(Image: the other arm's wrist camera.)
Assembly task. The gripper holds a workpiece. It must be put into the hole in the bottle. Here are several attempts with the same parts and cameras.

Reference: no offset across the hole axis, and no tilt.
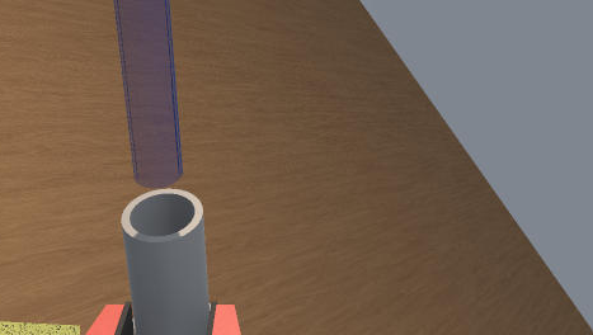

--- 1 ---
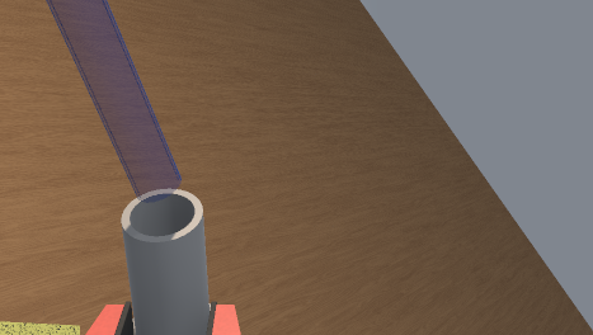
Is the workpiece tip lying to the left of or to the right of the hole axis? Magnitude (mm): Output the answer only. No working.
0 mm

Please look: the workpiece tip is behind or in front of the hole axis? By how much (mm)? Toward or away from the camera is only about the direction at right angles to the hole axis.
Behind, 2 mm
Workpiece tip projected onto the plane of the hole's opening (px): x=161, y=207
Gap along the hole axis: 5 mm

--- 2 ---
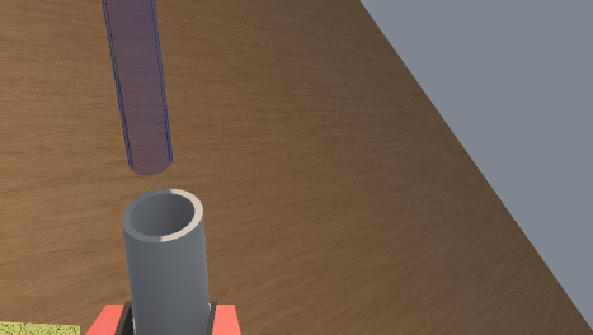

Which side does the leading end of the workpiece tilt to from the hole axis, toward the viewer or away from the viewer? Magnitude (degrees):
Away, 6.6°

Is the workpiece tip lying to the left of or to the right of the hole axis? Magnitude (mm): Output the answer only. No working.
Left, 1 mm

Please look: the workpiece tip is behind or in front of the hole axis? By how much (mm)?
Behind, 11 mm
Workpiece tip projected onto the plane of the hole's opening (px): x=152, y=181
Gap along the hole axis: 6 mm

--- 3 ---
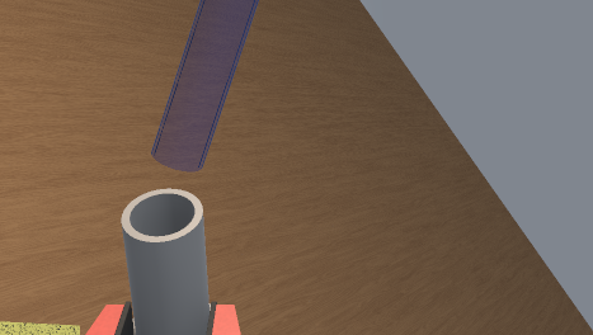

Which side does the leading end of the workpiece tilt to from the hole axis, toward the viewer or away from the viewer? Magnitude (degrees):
Toward, 10.8°

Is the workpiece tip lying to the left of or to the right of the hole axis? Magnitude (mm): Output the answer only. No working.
Right, 4 mm

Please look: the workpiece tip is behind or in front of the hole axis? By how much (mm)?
In front, 11 mm
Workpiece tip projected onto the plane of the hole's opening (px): x=184, y=247
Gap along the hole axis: 20 mm

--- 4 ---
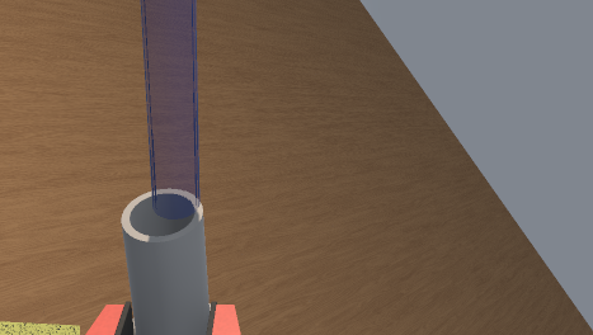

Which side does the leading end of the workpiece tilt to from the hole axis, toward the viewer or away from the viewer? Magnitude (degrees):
Away, 1.4°

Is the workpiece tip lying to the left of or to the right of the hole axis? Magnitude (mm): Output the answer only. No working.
Right, 3 mm
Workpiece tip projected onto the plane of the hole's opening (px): x=177, y=213
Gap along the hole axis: 3 mm

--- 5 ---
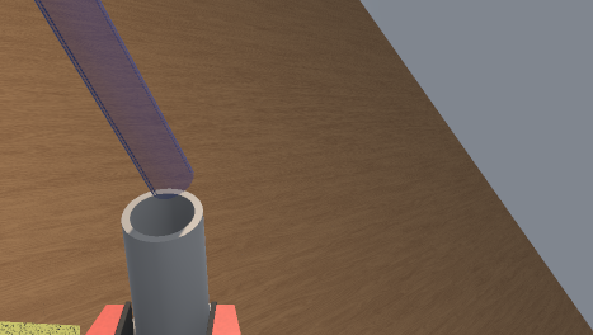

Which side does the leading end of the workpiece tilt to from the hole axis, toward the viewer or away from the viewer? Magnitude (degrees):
Away, 5.0°

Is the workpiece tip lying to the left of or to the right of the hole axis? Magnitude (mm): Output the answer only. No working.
Right, 3 mm

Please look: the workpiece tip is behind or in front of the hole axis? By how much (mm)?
Behind, 4 mm
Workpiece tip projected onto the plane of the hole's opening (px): x=174, y=199
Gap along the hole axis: 5 mm

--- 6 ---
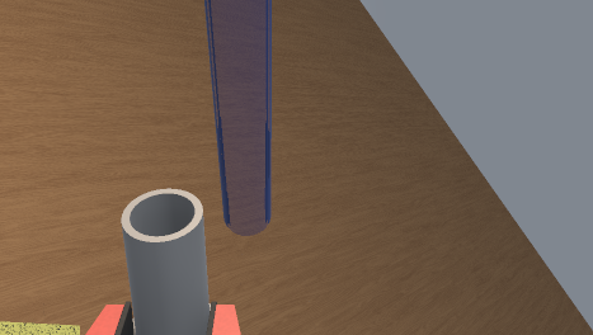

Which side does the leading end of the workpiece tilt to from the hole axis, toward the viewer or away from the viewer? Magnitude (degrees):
Away, 18.8°

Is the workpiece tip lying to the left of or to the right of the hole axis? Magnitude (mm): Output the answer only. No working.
Right, 17 mm

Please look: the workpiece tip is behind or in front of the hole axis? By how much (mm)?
In front, 5 mm
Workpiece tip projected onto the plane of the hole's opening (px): x=247, y=221
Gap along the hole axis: 2 mm

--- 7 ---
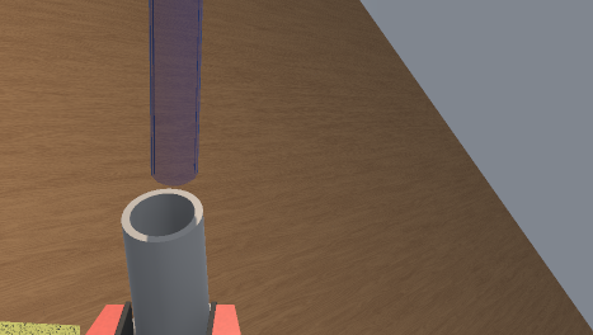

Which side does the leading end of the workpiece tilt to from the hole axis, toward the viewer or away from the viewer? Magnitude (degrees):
Away, 2.9°

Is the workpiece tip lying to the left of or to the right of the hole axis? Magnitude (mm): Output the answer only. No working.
Right, 3 mm

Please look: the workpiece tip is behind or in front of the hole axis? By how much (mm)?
Behind, 3 mm
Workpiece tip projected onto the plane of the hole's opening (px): x=177, y=203
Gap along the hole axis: 8 mm
